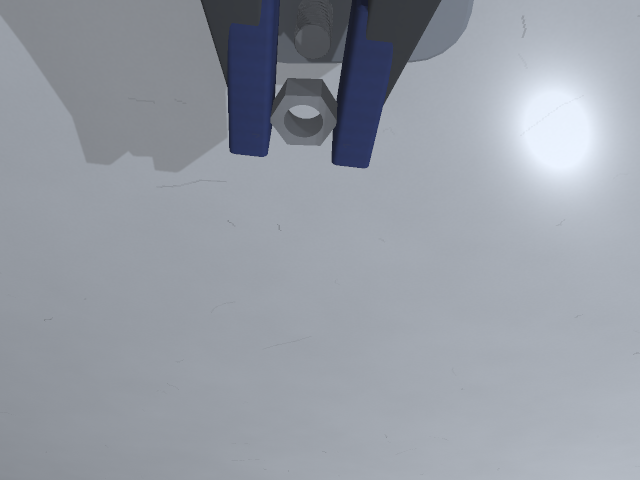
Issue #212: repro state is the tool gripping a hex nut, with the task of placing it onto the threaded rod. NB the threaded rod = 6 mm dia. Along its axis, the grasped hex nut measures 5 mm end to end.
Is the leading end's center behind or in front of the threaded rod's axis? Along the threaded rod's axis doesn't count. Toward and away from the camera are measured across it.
behind
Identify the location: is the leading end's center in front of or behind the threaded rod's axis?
behind
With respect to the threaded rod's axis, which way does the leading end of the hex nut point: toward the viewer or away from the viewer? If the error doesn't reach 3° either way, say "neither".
neither
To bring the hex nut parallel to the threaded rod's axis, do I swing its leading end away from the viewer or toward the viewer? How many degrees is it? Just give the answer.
1° toward
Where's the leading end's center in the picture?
x=305, y=102
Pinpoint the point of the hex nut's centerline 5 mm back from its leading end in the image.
x=303, y=121
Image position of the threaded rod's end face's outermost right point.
x=331, y=45
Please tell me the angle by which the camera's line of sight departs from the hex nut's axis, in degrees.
35
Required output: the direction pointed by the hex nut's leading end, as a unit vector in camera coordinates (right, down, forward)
[0.05, -0.75, 0.66]
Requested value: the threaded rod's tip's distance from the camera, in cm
9.0 cm
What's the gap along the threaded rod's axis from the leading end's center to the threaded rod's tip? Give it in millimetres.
1 mm
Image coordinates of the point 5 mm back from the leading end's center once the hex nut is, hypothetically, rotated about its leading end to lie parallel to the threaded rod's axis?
x=303, y=121
